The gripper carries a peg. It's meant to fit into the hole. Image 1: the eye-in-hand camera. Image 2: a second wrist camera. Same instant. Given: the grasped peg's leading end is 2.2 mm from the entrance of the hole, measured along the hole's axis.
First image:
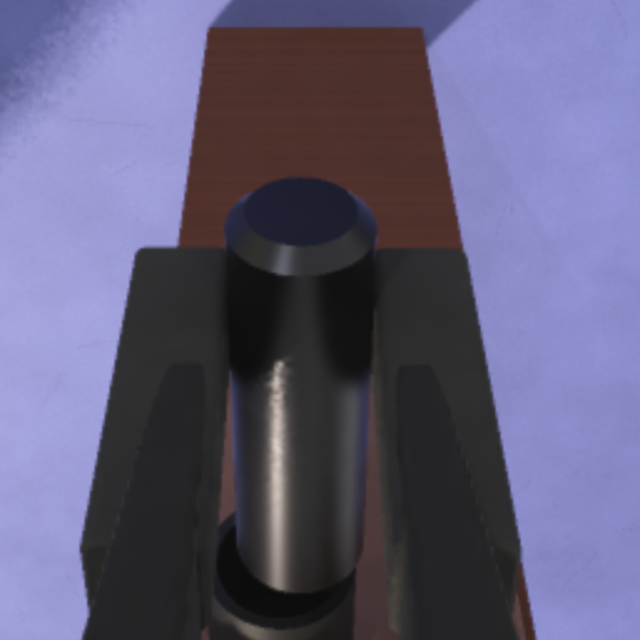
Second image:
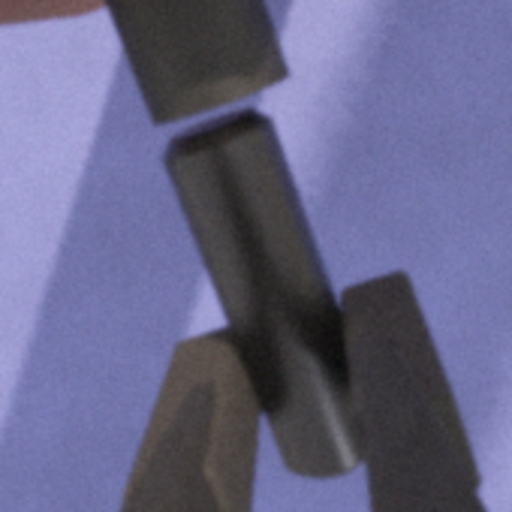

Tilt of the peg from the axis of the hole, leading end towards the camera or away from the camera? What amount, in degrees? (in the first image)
0 degrees
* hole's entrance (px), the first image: (280, 560)
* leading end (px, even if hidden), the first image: (300, 547)
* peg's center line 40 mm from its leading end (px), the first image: (300, 272)
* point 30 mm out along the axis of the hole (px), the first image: (278, 366)
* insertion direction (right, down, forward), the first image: [0.01, 0.87, 0.50]
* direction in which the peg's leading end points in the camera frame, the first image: [0.01, 0.87, 0.50]
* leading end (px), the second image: (211, 123)
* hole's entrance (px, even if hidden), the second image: (222, 99)
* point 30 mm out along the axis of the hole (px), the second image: (304, 322)
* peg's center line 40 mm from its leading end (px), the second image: (318, 407)
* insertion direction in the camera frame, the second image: [-0.33, -0.90, -0.28]
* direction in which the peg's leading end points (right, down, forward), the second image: [-0.33, -0.90, -0.28]
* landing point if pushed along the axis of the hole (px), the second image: (204, 105)
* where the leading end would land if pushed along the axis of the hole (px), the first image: (300, 560)
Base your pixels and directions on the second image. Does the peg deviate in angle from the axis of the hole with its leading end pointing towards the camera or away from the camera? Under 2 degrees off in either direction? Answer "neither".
neither
